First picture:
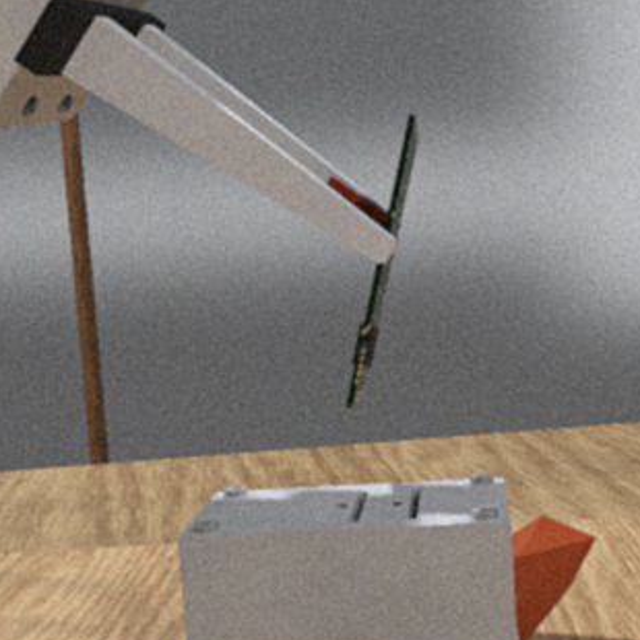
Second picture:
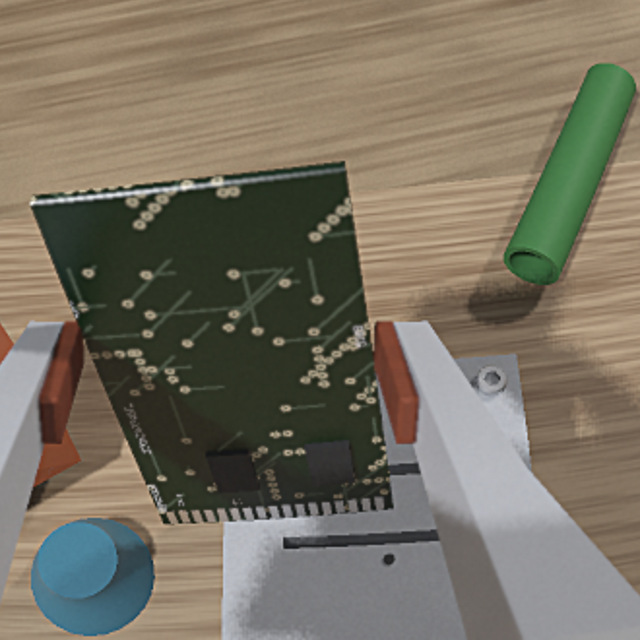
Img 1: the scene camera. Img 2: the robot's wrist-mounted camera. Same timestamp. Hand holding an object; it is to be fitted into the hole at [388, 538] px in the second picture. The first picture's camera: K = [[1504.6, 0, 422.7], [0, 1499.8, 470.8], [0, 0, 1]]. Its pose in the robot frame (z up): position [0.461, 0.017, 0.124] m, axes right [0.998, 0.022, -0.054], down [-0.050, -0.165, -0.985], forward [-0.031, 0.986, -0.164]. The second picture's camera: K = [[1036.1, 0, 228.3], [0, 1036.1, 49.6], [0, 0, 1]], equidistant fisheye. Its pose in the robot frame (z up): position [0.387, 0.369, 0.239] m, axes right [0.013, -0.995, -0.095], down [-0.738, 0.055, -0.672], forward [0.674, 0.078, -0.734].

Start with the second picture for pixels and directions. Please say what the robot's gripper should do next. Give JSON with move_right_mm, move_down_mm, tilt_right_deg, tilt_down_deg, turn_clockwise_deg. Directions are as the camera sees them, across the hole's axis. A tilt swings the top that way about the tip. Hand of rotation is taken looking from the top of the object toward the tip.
{"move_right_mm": 18.0, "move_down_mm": -0.9, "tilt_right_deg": 5, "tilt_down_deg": 15, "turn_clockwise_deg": 0}
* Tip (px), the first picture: (353, 405)
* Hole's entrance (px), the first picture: (359, 506)
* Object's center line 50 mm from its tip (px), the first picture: (397, 202)
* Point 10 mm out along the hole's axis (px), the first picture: (356, 463)
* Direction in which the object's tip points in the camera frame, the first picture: [-0.21, 0.97, 0.07]
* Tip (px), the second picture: (277, 515)
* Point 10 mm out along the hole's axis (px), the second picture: (390, 522)
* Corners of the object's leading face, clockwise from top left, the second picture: (165, 516), (393, 501), (393, 509), (164, 525)
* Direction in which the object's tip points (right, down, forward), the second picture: [0.18, 0.84, 0.52]
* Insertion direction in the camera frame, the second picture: [0.09, 0.67, 0.73]
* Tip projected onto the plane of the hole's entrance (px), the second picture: (284, 549)
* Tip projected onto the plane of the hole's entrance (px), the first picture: (359, 492)
